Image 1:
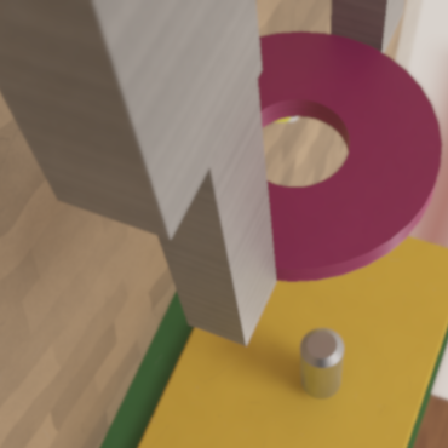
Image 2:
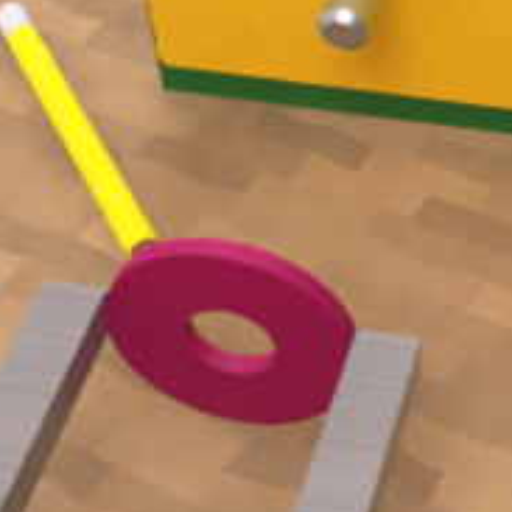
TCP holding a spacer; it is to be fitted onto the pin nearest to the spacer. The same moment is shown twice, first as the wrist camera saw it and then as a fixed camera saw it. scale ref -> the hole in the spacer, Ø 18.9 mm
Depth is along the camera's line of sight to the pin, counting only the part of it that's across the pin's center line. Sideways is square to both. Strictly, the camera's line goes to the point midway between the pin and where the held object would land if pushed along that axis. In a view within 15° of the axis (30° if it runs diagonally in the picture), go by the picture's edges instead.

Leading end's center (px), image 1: [296, 158]
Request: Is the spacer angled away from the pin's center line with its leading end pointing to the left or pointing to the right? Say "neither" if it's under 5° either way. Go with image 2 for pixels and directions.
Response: neither
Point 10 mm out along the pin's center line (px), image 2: [328, 63]
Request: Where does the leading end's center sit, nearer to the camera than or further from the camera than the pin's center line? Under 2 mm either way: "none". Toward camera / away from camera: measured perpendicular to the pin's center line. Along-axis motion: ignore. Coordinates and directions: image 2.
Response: Further
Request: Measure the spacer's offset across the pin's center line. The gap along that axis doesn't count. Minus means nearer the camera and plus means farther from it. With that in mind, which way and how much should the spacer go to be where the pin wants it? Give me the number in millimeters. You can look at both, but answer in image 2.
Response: -4.4 mm
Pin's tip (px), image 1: [321, 344]
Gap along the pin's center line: 84.4 mm
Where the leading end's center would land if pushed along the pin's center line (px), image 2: [347, 52]
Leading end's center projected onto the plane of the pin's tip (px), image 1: [302, 343]
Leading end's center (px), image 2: [236, 325]
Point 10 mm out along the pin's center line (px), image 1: [322, 330]
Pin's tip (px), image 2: [340, 35]
